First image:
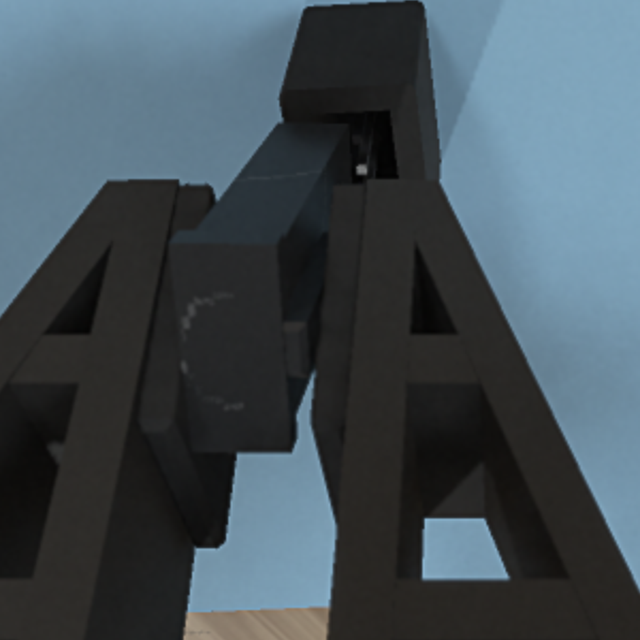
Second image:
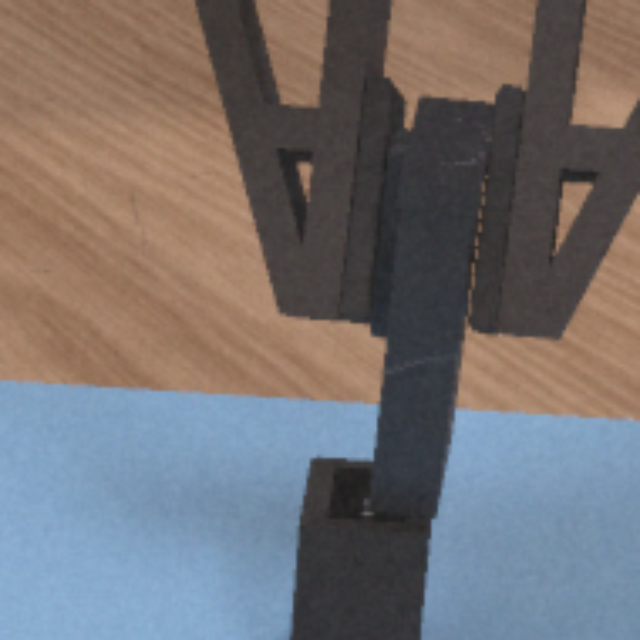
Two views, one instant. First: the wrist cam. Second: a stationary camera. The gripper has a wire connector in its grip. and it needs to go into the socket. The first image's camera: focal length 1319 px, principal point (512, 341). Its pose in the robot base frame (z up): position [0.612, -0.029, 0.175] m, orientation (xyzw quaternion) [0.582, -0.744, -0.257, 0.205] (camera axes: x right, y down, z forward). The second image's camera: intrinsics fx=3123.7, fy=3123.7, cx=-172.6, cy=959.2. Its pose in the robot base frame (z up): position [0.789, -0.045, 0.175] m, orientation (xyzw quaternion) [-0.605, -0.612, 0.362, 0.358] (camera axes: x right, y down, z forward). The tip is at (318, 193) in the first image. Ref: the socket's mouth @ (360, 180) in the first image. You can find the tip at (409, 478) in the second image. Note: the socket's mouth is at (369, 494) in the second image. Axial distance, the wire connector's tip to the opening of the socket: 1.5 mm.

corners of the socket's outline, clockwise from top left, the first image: (309, 114), (389, 109), (407, 242), (332, 246)
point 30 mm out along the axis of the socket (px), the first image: (314, 468)
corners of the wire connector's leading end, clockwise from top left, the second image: (385, 435), (451, 442), (435, 522), (367, 514)
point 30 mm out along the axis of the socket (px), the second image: (404, 91)
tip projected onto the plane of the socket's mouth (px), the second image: (408, 496)
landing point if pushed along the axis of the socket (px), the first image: (320, 183)
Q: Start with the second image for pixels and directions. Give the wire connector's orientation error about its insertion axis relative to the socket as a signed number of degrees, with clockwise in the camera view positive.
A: 3°
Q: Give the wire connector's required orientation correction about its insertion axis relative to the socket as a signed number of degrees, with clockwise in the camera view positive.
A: -3°
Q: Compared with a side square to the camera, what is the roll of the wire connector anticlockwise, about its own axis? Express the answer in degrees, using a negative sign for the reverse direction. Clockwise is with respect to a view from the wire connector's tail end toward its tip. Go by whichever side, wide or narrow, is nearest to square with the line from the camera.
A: -3
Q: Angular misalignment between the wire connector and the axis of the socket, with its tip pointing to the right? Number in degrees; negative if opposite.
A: -1
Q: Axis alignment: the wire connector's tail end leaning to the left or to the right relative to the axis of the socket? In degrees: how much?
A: 1° right
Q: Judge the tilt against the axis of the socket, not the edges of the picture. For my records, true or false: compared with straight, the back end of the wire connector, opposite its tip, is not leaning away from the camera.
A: True
